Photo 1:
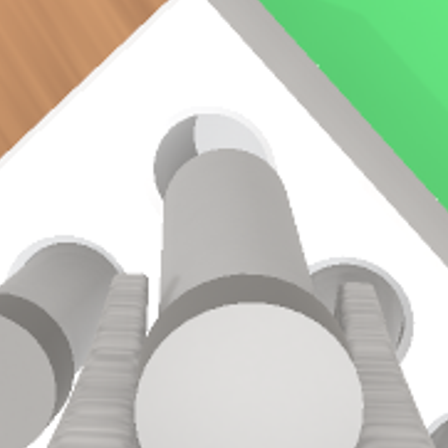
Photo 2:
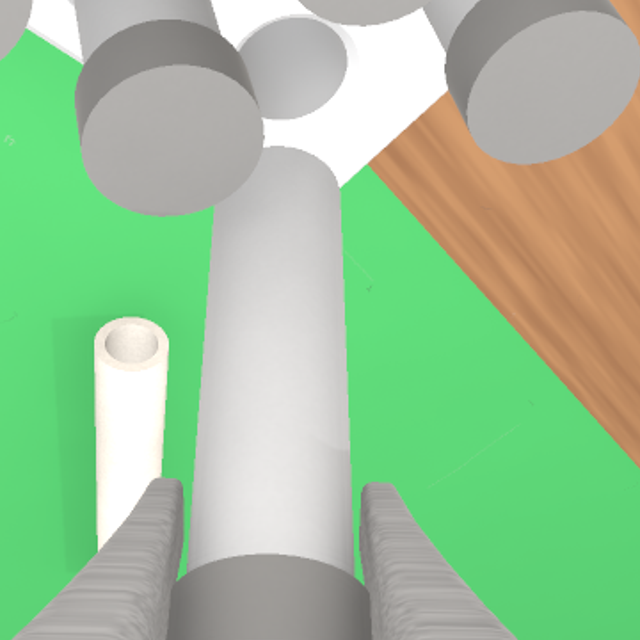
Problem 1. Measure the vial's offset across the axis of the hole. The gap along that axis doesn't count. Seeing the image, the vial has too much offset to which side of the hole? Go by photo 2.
The left
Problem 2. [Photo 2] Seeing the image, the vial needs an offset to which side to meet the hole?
The right
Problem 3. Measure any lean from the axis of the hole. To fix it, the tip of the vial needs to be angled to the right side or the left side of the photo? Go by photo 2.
It needs to be angled to the left side.
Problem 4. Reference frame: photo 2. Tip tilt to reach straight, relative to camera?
4° toward the camera.
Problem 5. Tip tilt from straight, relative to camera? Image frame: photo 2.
4° away from the camera.
